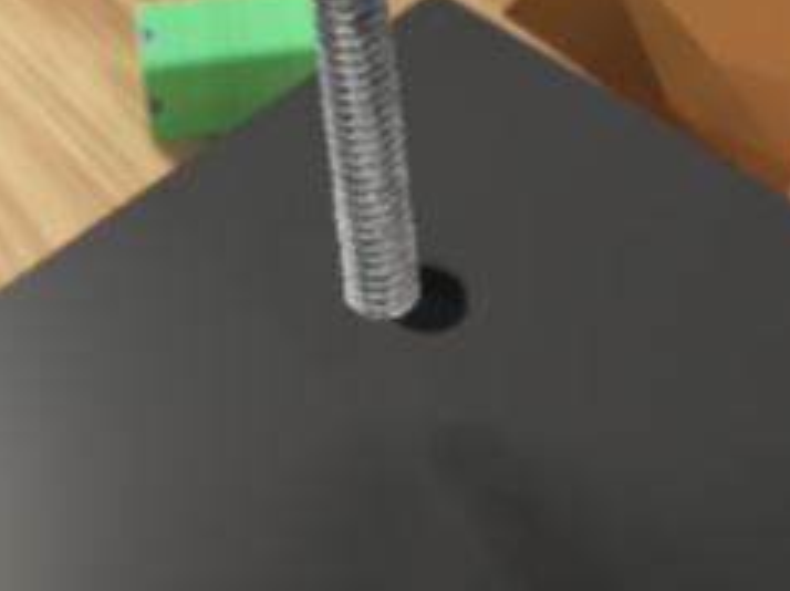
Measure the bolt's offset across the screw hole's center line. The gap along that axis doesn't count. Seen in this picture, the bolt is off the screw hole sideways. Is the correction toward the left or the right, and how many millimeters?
Toward the right, 3.8 mm
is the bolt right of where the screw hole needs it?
no
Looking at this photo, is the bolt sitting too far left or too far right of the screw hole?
It's sitting too far left.
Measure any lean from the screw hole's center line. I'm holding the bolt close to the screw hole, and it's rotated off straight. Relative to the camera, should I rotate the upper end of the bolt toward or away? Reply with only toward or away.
toward
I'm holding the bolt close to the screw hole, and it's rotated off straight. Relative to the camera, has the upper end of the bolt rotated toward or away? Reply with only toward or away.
away
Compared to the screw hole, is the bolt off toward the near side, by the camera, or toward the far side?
Toward the near side, 10.1 mm.
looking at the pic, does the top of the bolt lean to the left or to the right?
left
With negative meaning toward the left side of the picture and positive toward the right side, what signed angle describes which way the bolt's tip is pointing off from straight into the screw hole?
+6°
